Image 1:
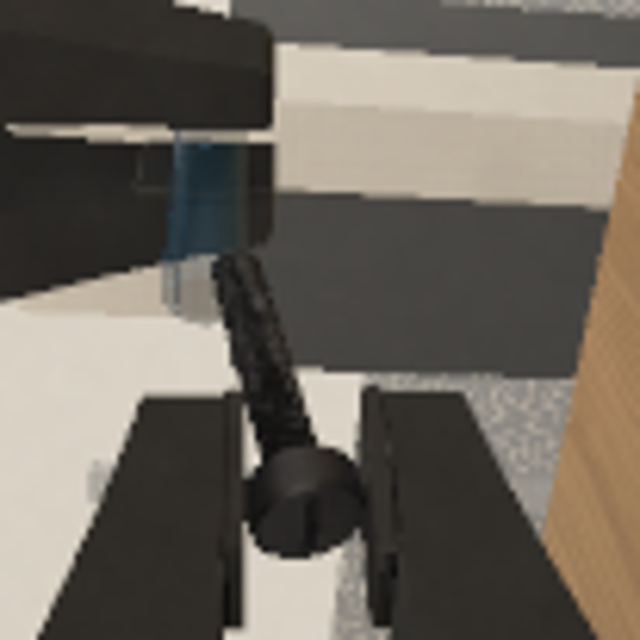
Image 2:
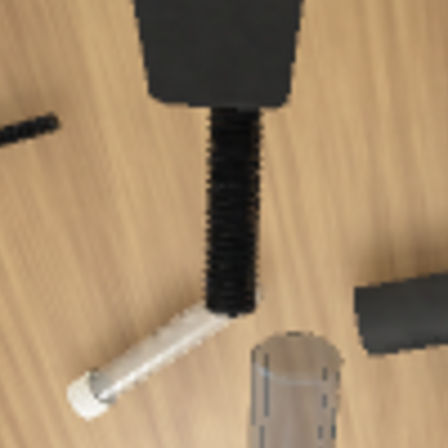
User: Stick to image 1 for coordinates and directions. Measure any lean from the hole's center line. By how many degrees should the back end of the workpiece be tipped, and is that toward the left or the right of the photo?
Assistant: 11°, toward the left.

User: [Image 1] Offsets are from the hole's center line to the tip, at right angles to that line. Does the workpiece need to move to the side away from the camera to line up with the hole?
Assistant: Yes

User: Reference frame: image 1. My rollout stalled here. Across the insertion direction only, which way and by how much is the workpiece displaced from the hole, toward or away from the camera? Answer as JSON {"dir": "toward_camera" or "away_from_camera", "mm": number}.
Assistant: {"dir": "toward_camera", "mm": 6.3}

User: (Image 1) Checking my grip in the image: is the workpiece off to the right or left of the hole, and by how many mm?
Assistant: Right, 2.9 mm

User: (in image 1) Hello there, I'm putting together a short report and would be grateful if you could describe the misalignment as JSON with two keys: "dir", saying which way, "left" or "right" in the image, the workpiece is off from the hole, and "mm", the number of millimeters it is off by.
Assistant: {"dir": "right", "mm": 2.9}

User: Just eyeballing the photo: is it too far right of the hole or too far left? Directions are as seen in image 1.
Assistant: It's too far right.
